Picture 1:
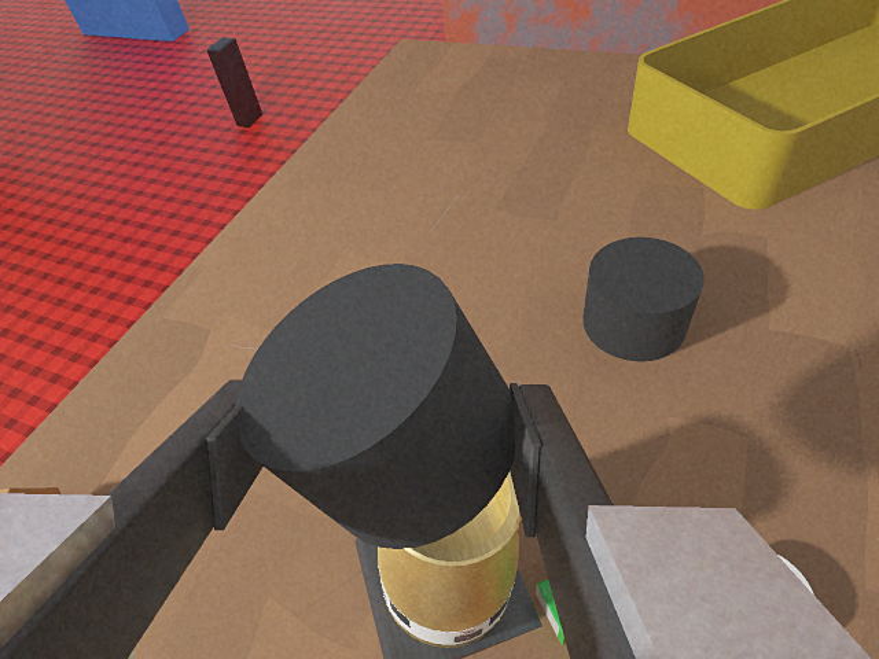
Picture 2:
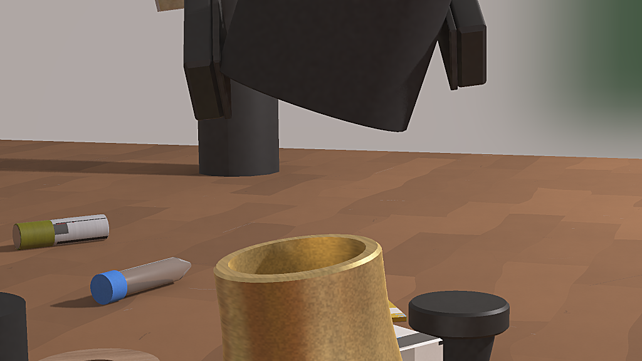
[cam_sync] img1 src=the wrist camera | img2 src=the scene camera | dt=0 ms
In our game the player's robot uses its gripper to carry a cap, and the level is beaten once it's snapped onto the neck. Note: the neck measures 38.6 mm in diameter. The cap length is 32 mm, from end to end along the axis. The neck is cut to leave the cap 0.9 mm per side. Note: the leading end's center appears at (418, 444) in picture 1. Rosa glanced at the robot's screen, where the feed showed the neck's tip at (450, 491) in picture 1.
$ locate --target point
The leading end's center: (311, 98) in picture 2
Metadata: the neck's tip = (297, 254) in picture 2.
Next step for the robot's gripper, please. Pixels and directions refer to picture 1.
Tilt the cap's tail end 25.4 degrees right, pivoting on its leading end. Shift the cap 7.8 mm right and 6.6 mm to the far side. Then slide it straight on.
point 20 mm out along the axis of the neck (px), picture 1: (453, 452)
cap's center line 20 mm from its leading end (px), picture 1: (372, 392)
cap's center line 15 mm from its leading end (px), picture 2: (332, 35)
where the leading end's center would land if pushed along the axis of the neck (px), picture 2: (330, 243)
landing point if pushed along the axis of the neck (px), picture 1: (420, 514)
